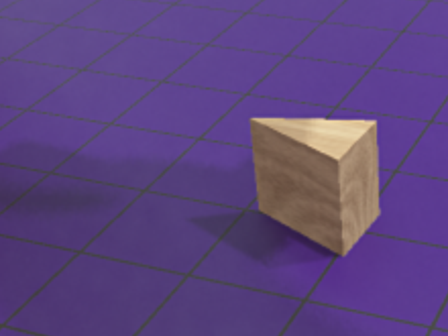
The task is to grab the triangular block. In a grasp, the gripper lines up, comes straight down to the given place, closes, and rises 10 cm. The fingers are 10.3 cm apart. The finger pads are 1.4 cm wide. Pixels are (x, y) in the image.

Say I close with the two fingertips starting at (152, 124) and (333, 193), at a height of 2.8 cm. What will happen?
A finger hits the triangular block on the way in.
